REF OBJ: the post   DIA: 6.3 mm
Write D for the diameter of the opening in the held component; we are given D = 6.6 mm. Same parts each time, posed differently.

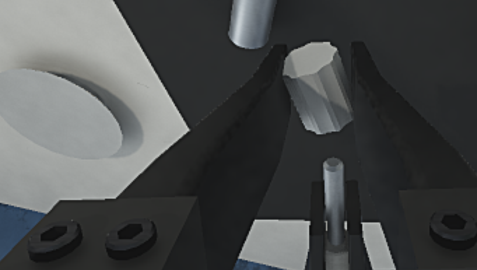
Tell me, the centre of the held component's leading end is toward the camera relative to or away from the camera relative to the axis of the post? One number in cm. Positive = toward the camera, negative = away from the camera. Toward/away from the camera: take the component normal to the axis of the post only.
-0.4

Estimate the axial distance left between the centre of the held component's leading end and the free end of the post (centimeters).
1.6 cm

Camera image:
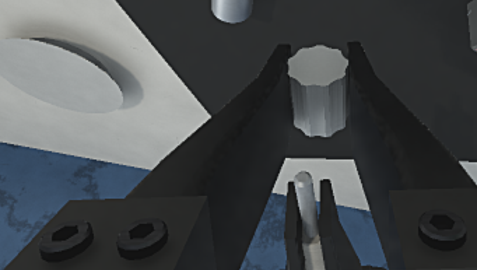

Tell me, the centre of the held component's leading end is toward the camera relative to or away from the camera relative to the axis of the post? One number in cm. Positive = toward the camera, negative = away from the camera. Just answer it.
-0.3

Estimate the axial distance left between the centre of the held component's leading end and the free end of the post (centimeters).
2.5 cm

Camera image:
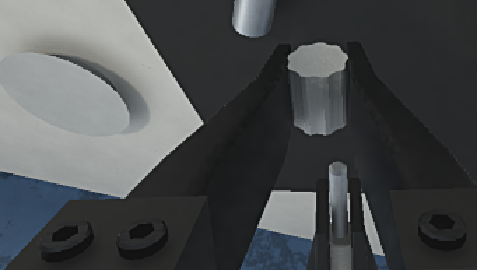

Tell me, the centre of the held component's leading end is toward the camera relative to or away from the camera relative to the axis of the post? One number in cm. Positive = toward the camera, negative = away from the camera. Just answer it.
0.0

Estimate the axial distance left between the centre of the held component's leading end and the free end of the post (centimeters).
2.2 cm

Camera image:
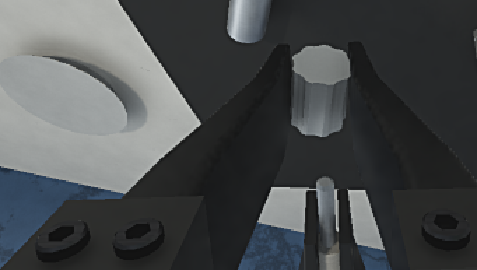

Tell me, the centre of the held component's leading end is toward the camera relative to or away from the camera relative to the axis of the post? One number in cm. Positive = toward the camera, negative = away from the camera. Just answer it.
0.0

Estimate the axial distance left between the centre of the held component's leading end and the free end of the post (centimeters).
3.1 cm

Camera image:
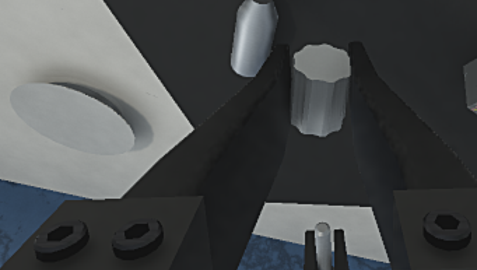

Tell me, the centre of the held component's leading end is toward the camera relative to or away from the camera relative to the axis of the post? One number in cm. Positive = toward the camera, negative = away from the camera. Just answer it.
0.1

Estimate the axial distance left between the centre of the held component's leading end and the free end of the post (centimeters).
6.0 cm
